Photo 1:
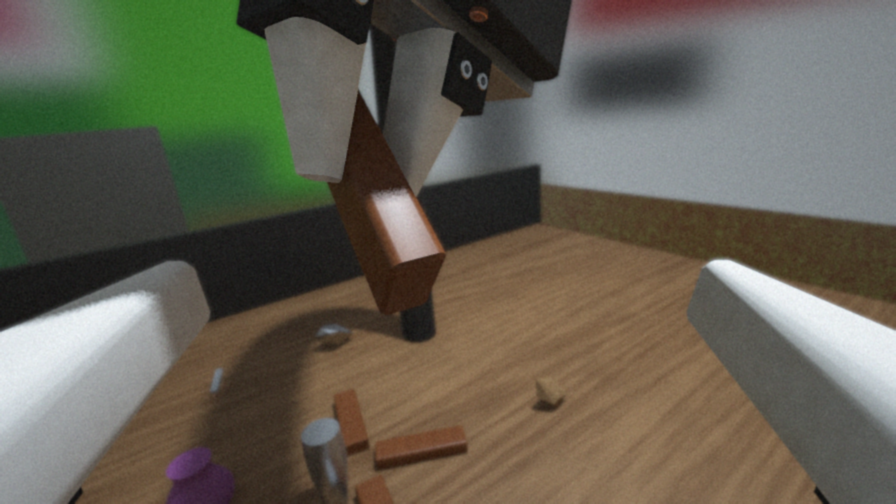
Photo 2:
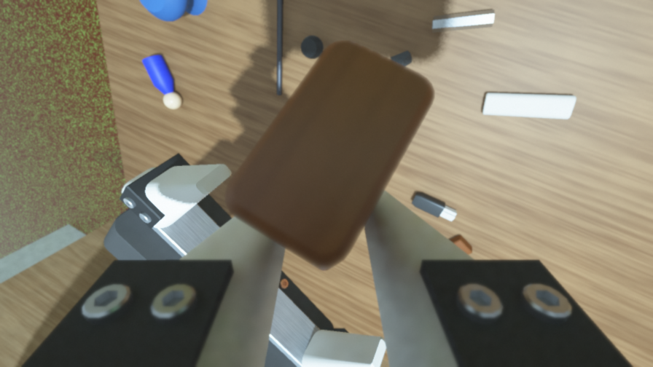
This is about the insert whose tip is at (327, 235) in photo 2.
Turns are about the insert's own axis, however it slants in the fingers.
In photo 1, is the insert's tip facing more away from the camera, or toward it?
toward
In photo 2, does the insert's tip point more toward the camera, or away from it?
away
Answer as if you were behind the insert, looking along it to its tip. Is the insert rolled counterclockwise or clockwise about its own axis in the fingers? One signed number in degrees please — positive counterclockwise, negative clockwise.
-31
